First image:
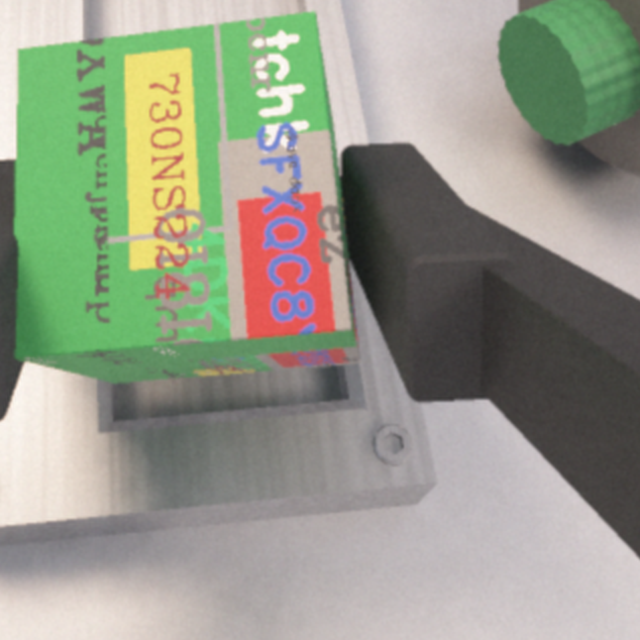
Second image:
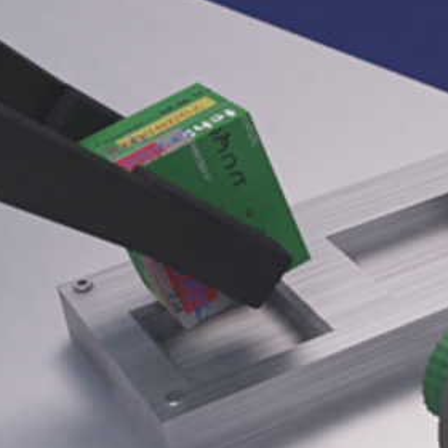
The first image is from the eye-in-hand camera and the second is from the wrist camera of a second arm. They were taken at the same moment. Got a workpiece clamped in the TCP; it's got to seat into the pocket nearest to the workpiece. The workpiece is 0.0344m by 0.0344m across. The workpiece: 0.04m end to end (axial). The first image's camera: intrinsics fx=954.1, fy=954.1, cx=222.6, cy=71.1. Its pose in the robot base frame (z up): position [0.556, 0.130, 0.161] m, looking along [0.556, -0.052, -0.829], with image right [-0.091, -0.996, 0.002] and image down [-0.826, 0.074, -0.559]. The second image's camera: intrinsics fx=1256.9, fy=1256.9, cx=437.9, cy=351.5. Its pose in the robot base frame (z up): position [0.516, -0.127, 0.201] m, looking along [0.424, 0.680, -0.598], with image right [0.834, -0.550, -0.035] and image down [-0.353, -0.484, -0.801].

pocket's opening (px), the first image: (221, 291)
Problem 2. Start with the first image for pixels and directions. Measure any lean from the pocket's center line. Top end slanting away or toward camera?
toward
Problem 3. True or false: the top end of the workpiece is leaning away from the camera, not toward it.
False
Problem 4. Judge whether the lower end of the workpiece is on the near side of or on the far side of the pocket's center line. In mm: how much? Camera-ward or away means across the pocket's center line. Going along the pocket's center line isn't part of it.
0.5 mm to the far side
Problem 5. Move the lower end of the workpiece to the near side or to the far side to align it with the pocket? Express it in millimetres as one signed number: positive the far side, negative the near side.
-0.5
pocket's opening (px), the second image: (229, 320)
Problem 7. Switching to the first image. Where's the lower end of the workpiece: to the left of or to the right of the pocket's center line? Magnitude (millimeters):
0.9 mm right
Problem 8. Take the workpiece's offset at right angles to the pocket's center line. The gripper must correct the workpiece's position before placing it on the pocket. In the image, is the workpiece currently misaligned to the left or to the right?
To the right
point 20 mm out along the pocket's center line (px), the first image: (221, 239)
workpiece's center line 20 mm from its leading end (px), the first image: (203, 218)
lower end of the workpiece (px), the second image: (224, 271)
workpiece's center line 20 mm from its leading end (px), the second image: (192, 202)
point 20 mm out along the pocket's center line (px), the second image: (219, 254)
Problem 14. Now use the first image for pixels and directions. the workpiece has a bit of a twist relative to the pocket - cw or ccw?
cw
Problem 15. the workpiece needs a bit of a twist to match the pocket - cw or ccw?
ccw
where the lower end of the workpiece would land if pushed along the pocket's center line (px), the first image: (227, 288)
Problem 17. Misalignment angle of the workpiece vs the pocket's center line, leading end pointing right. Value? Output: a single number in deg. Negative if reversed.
9.0
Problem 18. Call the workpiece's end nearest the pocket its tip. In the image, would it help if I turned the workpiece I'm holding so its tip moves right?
No
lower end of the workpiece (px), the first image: (227, 249)
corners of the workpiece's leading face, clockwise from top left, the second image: (142, 282), (258, 219), (311, 259), (186, 329)
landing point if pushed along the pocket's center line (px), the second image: (233, 322)
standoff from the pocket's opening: 15.4 mm
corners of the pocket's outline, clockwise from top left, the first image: (105, 199), (316, 182), (351, 395), (111, 418)
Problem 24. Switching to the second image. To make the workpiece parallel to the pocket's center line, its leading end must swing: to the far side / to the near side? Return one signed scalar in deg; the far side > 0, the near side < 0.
5.7
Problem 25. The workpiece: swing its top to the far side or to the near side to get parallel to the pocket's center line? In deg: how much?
5.7° to the near side
